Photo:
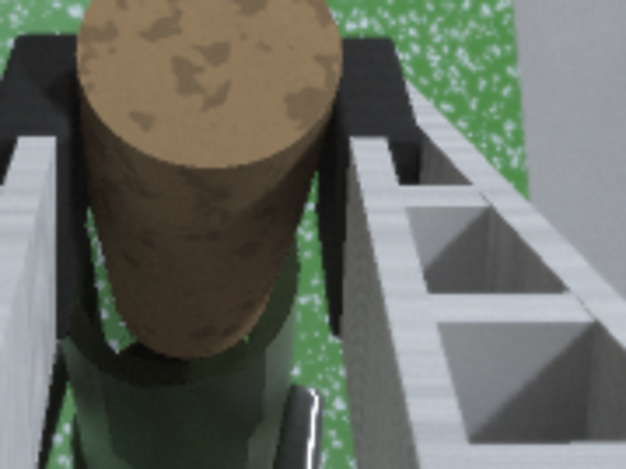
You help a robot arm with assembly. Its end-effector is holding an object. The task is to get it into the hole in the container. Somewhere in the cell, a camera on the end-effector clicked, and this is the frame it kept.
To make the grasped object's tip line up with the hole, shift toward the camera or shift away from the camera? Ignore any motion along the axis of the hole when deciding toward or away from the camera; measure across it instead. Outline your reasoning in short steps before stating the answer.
Tip at (190, 278), hole at (176, 261)
Gap along the axis ≈ 0.6 mm
Pushed straight in, it lands at (190, 280)
Its miss has a component of 20.6 px toward the camera
Scale that way ≈ 9.35 px/mm
Offset = 20.6 / 9.35 = 2.2 mm
Final answer: Away
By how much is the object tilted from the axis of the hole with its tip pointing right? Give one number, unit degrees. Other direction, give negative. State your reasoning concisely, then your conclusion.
Tip at (190, 278)
30 mm back along its center line: (204, 122)
If it were straight, that would be at (183, 121)
The difference has a component of 20.4 px right
At about 11.51 px/mm, that's 20.4 / 11.51 = 1.8 mm
Its back end leans asin(1.8 / 30) = 3° that way, so its tip points left
Final answer: -3
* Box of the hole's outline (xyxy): [76, 170, 275, 362]
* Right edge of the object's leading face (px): (269, 273)
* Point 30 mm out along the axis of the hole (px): (166, 103)
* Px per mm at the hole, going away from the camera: 9.3
